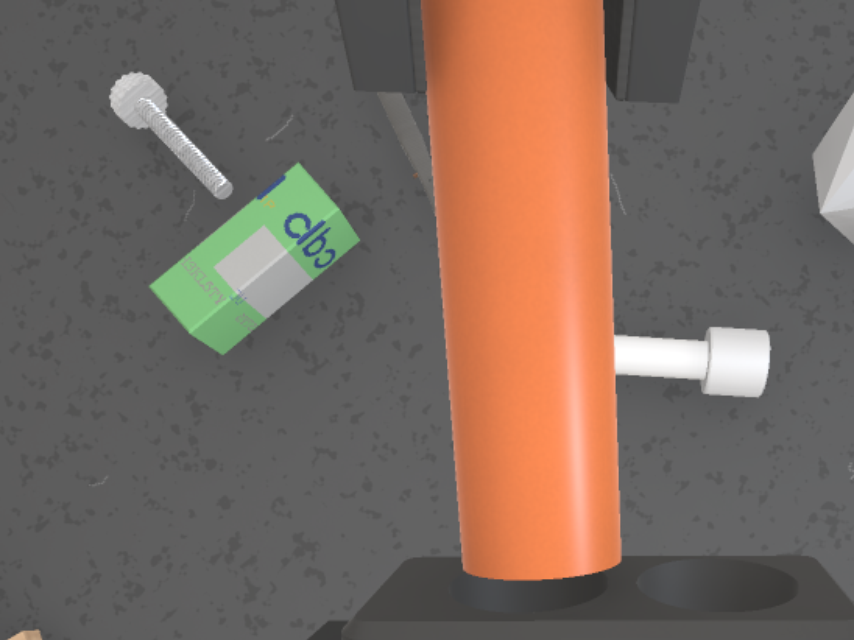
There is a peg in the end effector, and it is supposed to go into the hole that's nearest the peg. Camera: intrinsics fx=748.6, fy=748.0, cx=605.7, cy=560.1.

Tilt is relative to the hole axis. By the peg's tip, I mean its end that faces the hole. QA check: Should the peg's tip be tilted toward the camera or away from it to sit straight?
The tip should be tilted 6° away from the camera.
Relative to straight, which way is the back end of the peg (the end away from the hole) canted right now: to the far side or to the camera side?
Far side
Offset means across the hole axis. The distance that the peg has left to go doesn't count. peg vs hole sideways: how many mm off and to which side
3 mm, right
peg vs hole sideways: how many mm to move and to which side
3 mm, left
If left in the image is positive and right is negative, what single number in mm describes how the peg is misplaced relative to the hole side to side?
-3 mm
